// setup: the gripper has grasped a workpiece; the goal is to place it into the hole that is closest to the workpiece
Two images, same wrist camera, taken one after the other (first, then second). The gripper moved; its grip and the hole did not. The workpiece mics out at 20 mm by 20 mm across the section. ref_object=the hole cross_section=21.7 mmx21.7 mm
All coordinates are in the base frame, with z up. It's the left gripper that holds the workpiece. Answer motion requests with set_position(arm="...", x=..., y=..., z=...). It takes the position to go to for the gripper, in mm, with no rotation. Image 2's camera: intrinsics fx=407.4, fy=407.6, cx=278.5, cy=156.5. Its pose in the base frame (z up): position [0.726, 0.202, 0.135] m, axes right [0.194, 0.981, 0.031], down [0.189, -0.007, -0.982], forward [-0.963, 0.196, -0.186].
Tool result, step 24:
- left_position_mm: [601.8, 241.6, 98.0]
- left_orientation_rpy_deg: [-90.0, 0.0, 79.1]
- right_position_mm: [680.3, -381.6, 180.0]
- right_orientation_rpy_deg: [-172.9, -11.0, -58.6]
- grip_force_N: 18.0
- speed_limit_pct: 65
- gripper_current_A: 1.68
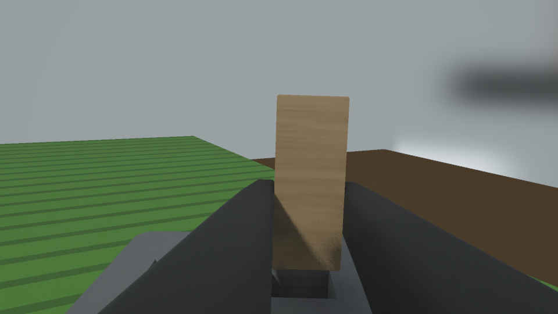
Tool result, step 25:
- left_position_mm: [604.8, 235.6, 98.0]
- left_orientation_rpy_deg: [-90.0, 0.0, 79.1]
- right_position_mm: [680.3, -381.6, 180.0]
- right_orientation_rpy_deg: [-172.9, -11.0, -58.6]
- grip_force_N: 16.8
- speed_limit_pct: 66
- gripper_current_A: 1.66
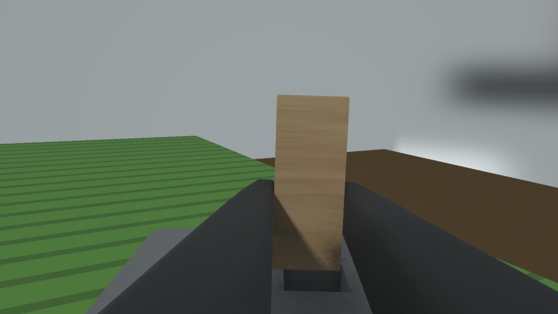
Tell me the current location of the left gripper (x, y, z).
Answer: [604.8, 235.6, 98.0]
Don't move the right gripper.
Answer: set_position(arm="right", x=680.3, y=-381.6, z=180.0)
